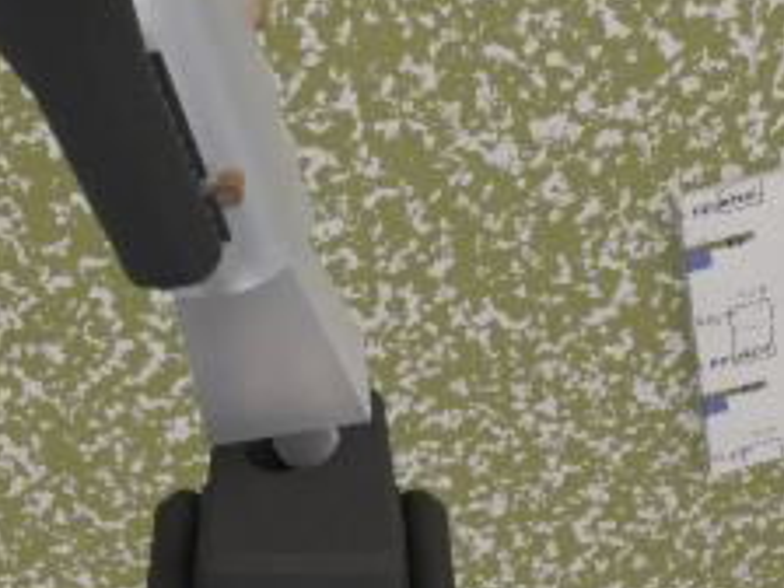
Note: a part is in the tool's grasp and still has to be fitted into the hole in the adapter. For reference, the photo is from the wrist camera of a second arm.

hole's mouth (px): [277, 452]
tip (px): [307, 442]
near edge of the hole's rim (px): [277, 472]
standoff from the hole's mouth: 1.7 mm
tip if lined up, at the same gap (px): [277, 439]
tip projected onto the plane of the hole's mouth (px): [307, 455]
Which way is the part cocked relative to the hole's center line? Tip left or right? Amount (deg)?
right, 13 degrees
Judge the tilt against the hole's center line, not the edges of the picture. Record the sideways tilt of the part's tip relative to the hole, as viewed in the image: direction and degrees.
Right, 13°
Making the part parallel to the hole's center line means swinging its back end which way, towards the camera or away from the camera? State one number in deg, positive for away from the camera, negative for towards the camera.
20
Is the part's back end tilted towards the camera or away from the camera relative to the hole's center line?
towards
